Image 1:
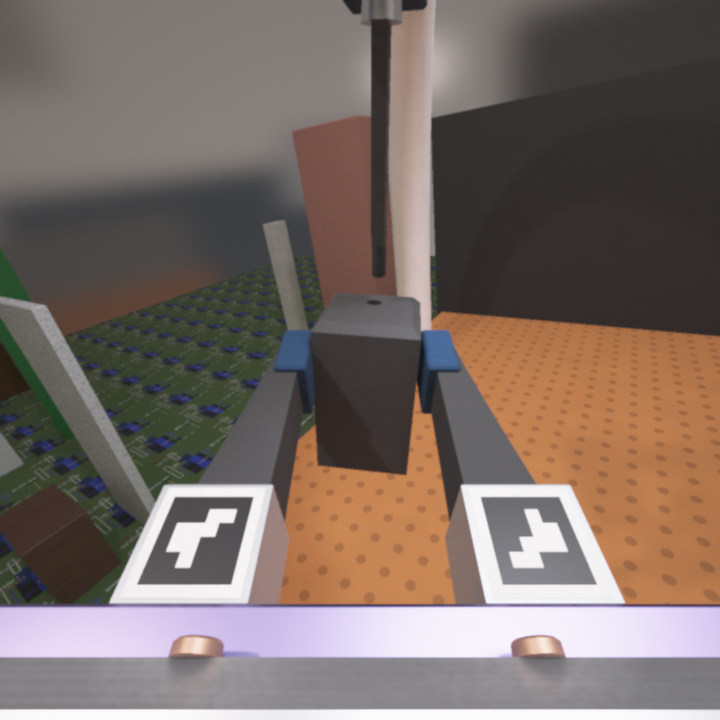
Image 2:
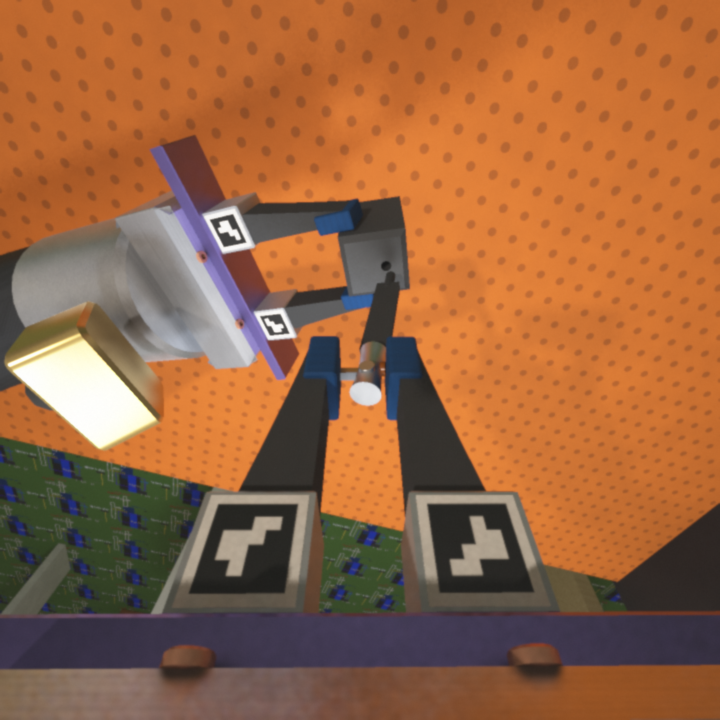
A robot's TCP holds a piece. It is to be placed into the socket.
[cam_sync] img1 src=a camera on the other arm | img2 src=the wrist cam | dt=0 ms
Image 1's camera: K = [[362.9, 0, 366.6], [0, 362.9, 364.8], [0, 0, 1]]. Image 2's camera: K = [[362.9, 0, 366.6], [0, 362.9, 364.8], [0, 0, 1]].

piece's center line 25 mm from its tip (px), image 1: [380, 167]
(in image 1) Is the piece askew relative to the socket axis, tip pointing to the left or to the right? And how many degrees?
2 degrees right
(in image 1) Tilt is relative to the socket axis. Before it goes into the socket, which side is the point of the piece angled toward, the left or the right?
It's angled toward the right.
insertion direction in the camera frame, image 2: [0.02, -0.64, 0.77]
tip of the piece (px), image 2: [390, 275]
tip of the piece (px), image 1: [378, 275]
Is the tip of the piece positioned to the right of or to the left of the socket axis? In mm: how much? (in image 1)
0.9 mm right
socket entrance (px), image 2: [386, 266]
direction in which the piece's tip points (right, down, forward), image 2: [0.15, -0.63, 0.76]
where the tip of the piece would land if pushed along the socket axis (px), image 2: [390, 267]
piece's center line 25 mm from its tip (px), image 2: [383, 309]
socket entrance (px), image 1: [374, 302]
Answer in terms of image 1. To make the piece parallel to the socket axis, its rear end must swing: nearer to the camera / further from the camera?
further
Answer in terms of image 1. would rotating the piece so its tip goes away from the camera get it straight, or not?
no
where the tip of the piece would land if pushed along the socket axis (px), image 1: [377, 300]
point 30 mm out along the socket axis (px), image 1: [378, 175]
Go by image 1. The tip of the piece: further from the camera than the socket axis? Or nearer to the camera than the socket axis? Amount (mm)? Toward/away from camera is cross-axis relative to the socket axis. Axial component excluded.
1.5 mm further
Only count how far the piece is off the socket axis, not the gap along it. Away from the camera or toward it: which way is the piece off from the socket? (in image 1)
away
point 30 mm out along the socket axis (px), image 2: [388, 305]
